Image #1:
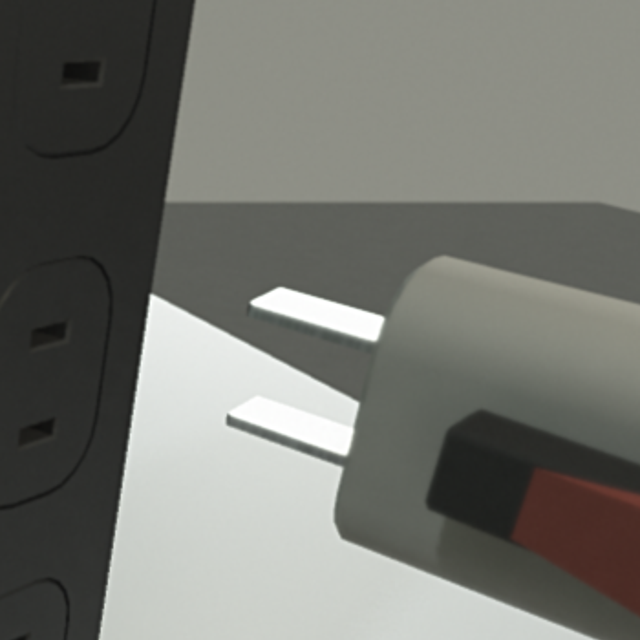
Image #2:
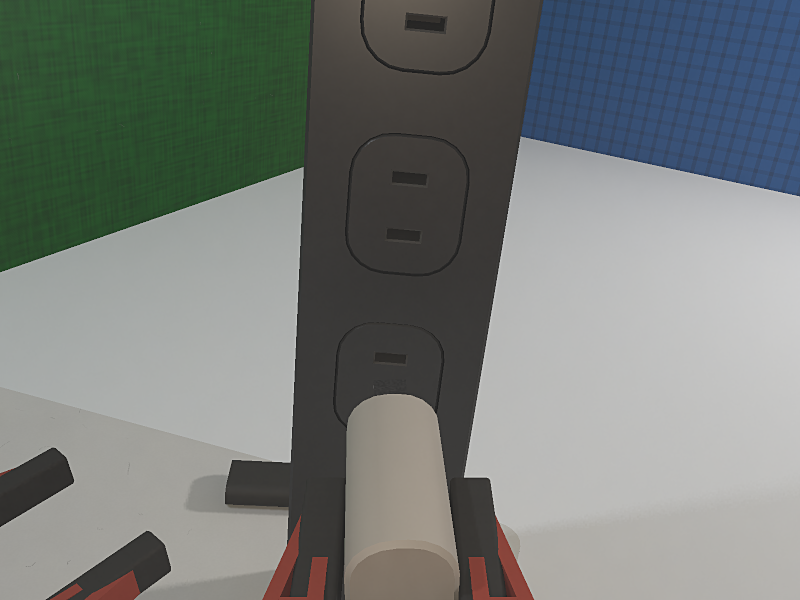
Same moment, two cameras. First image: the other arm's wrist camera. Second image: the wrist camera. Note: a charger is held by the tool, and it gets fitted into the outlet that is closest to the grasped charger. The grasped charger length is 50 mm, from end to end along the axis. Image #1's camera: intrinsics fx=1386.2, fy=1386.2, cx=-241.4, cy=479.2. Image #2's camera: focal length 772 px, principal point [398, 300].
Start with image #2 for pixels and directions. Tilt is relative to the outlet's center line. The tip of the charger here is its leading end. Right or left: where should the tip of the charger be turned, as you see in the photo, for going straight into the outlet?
right

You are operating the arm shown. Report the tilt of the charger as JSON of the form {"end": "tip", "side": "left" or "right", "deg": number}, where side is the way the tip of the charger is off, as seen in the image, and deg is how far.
{"end": "tip", "side": "left", "deg": 3}

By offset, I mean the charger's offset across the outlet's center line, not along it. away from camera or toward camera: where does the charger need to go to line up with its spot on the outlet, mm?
away from camera, 10.3 mm

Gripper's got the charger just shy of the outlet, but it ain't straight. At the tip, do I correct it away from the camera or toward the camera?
Away

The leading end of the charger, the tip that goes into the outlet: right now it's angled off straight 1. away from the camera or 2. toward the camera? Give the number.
2

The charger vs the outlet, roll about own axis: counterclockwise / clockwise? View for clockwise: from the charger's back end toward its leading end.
counterclockwise
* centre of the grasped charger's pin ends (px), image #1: [249, 356]
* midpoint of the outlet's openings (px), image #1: [44, 385]
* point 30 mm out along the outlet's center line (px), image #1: [266, 455]
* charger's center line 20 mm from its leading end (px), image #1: [435, 416]
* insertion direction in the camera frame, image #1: [-0.67, -0.30, 0.68]
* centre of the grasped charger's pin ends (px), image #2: [389, 407]
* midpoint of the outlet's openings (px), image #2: [387, 382]
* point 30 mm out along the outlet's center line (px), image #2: [386, 461]
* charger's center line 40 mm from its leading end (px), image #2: [399, 566]
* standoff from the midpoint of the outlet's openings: 0.0261 m
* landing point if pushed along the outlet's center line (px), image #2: [390, 344]
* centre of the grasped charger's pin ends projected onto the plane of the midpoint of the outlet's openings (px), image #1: [53, 304]

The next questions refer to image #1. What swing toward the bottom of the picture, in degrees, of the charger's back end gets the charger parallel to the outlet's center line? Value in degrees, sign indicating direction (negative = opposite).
-3
